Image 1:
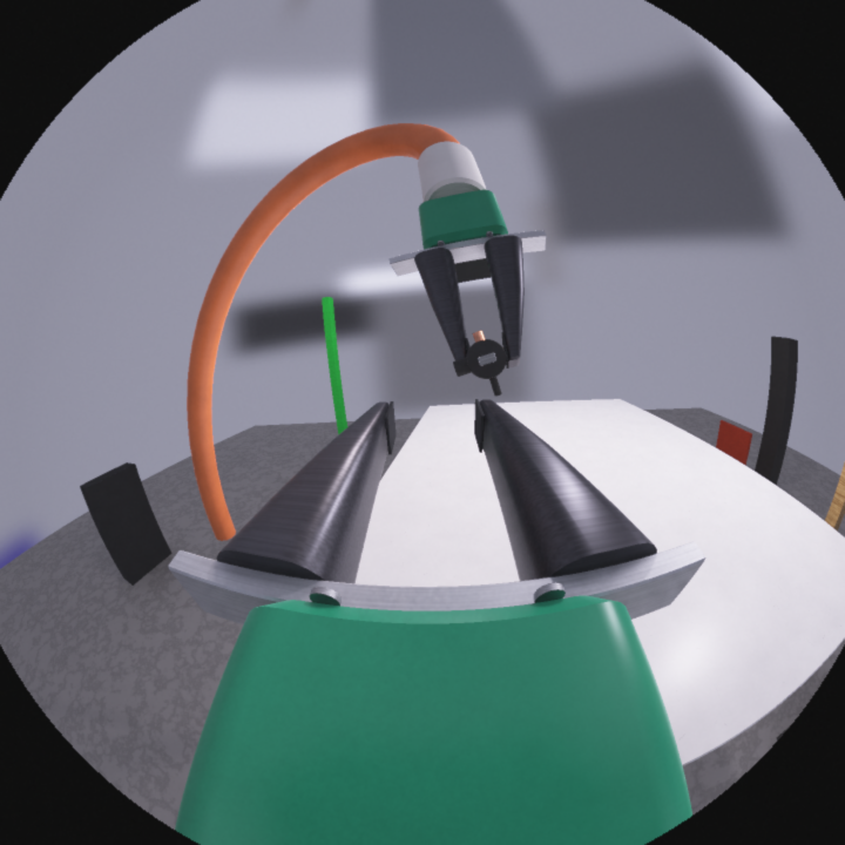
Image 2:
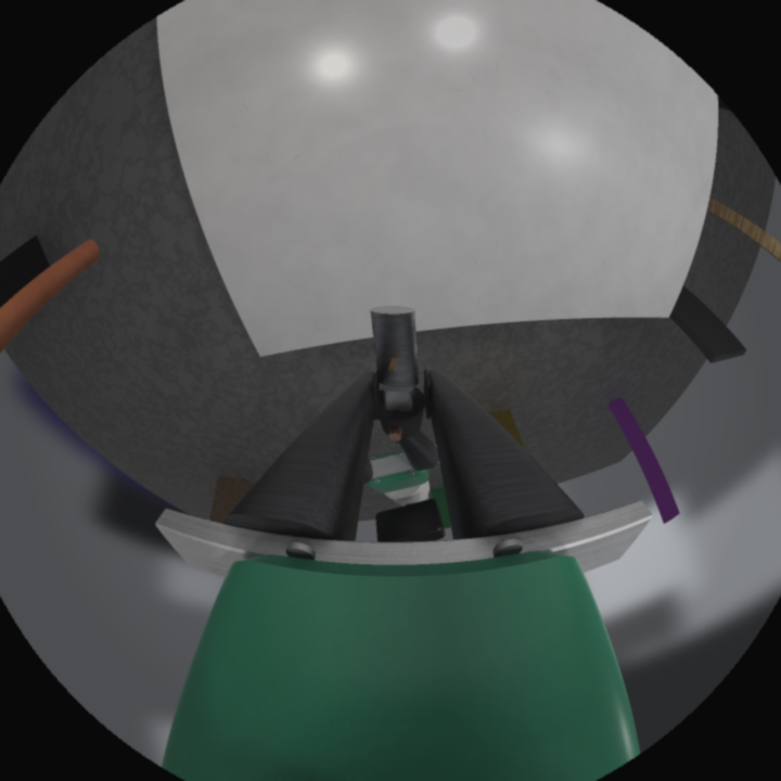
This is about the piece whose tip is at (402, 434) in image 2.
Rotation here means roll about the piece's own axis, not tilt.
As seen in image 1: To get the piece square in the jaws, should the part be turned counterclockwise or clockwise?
clockwise
